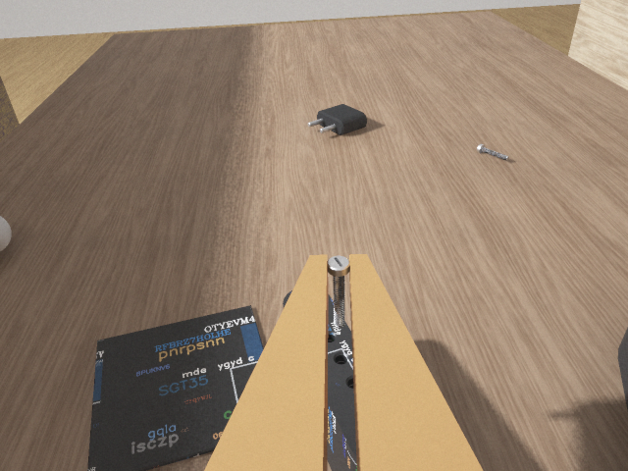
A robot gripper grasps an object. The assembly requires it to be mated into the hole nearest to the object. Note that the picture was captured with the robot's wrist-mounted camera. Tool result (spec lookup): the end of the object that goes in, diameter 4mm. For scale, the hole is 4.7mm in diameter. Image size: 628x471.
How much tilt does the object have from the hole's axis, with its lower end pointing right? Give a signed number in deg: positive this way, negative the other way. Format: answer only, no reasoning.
0

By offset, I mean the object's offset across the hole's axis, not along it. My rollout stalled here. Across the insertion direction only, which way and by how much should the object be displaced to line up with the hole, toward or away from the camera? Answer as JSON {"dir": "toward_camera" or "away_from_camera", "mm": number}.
{"dir": "away_from_camera", "mm": 4}

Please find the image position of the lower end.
[339, 323]

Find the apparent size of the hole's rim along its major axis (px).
12 px

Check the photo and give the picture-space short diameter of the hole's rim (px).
9 px

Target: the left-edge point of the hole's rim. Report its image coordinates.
[335, 358]

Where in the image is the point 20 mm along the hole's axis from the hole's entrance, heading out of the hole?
[340, 320]

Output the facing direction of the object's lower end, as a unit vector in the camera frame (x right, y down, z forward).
[0.04, 0.82, 0.57]

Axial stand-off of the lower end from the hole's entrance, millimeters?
22 mm

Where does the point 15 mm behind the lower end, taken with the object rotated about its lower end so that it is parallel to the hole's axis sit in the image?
[339, 291]

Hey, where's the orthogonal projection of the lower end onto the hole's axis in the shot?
[340, 315]

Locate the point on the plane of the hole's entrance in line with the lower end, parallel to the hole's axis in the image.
[340, 366]
